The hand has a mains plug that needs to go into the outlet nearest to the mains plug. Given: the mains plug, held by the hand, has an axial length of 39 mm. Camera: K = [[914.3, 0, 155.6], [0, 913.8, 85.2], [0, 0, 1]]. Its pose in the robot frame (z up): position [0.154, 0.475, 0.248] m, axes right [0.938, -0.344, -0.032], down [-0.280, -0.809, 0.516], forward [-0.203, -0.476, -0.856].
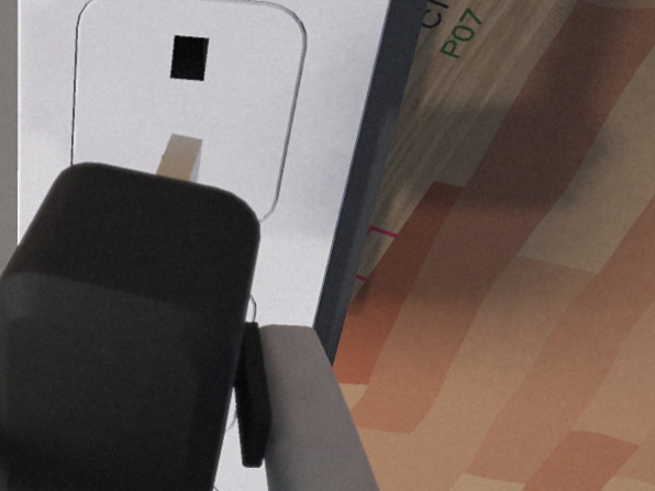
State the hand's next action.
Tilt the mains plug's tail end 12° to the right, pivoting on its leading end. Then push it straight in.

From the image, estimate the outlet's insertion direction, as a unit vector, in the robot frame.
[0.00, 0.00, -1.00]

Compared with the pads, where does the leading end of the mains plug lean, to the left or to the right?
Right

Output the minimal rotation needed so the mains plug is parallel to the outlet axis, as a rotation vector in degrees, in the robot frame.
[5, 11, 0]

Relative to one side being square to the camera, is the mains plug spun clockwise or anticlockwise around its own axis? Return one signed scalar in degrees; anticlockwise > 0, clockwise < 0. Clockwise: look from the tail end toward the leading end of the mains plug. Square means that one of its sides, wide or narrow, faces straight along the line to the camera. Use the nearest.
9

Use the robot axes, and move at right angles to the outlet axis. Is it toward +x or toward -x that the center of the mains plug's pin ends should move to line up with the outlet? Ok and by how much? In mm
0.3 mm +x

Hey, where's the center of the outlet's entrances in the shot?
(182, 119)

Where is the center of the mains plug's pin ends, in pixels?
(177, 221)

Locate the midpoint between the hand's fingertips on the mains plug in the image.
(123, 338)

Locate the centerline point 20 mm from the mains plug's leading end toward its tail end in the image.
(140, 328)

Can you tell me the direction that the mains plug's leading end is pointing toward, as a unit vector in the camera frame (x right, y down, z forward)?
[0.23, -0.49, 0.84]

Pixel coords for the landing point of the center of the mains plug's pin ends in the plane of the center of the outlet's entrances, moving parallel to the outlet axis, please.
(179, 117)

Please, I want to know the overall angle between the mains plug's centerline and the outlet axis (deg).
12
